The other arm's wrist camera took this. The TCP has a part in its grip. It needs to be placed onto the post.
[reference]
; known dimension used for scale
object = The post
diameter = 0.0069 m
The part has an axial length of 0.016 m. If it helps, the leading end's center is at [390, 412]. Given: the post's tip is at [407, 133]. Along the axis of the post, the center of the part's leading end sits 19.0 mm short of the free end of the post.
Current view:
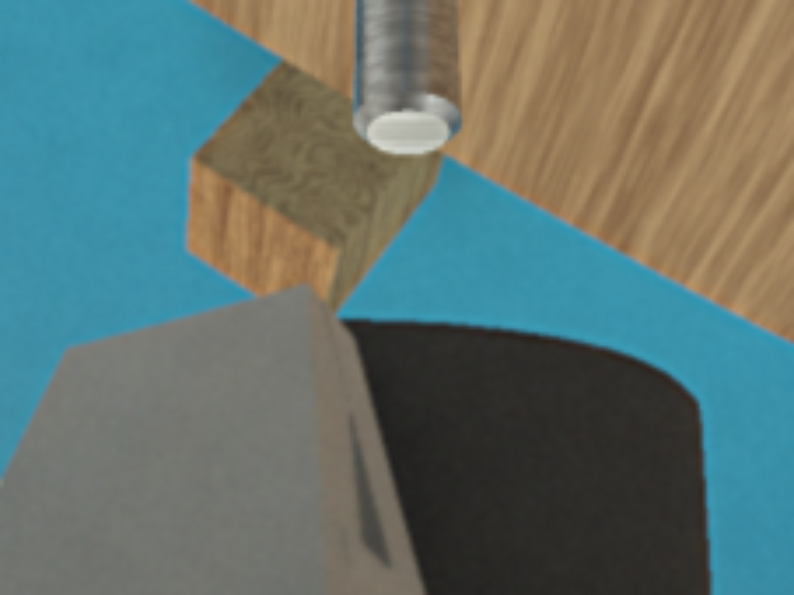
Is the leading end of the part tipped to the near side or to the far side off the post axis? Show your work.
Leading end at [390, 412]
10 mm back along its center line: [386, 586]
If it were straight, that would be at [392, 583]
The difference has a component of 4.4 px to the far side
At about 4.5 px/mm, that's 4.4 / 4.5 = 1.0 mm
Its back end leans asin(1.0 / 10) = 6° that way, so its leading end points to the near side
So: near side

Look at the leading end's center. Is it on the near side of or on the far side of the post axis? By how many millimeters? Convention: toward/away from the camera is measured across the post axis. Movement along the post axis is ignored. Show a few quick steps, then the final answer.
Leading end at [390, 412], post at [407, 133]
Gap along the axis ≈ 19.0 mm
Pushed straight on, it lands at [390, 128]
Its miss has a component of 4.4 px to the near side
Scale that way ≈ 8.48 px/mm
Offset = 4.4 / 8.48 = 0.5 mm
So: near side, 0.5 mm

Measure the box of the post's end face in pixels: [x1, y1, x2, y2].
[366, 111, 449, 154]

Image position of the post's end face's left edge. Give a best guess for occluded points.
[366, 133]

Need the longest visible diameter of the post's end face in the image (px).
82 px

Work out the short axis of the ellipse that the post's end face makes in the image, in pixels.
43 px

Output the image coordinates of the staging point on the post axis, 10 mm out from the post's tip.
[409, 274]
